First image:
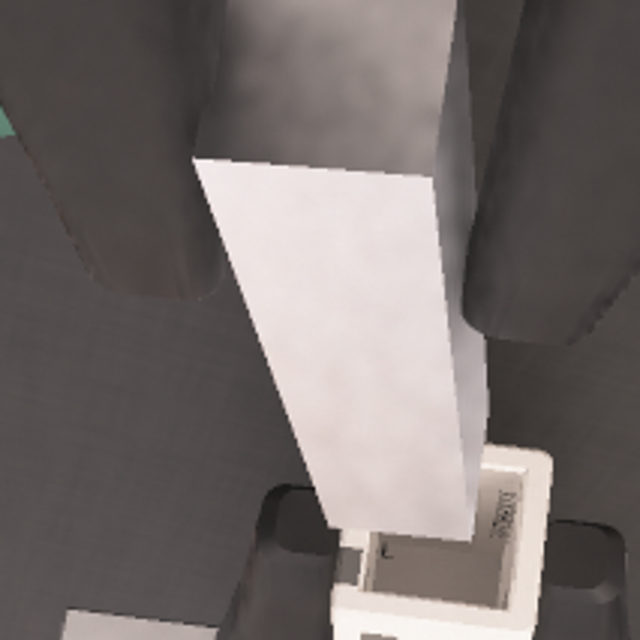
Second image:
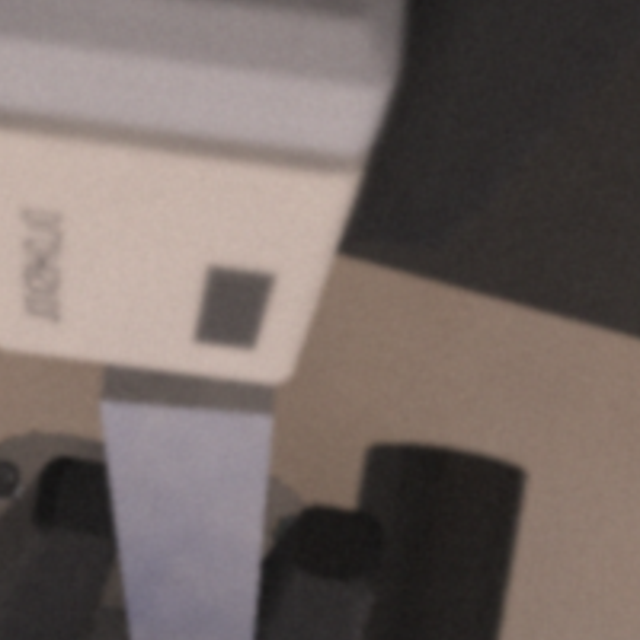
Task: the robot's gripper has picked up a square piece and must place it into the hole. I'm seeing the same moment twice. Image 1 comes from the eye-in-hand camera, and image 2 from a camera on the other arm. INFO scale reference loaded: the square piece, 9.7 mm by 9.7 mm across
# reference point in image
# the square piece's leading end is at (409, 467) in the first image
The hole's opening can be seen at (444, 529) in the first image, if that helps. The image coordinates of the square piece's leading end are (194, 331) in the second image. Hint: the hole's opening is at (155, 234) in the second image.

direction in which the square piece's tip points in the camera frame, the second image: [-0.01, -0.36, -0.93]
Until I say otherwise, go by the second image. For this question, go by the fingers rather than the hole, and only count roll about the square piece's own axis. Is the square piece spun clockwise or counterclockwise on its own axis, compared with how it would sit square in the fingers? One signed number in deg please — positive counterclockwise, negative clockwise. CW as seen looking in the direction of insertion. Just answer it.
-2.5
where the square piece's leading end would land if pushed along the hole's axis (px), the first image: (405, 523)
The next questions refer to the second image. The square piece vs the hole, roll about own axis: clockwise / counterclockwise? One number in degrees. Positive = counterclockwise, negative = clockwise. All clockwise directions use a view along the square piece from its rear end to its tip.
-0.3
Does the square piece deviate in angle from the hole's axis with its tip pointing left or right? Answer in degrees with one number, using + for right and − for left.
-5.6
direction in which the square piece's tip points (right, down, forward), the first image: [0.07, 0.27, 0.96]
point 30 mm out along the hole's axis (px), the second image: (127, 447)
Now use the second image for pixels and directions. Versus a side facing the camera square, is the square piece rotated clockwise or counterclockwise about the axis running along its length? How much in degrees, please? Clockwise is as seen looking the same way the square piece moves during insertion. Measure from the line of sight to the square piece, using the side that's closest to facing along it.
counterclockwise, 6.0°
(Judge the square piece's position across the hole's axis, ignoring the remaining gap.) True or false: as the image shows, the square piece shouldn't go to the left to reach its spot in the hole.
False
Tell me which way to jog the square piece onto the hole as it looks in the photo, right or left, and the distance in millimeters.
Left, 2.9 millimeters
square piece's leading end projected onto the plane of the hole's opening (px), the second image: (212, 241)
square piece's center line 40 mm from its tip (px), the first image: (344, 139)
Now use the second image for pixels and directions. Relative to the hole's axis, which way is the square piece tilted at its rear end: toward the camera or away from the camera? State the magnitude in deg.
toward, 2.2°
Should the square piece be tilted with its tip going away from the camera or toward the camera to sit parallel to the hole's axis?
toward
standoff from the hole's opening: 10.8 mm
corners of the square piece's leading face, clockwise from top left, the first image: (349, 395), (488, 408), (471, 541), (329, 527)
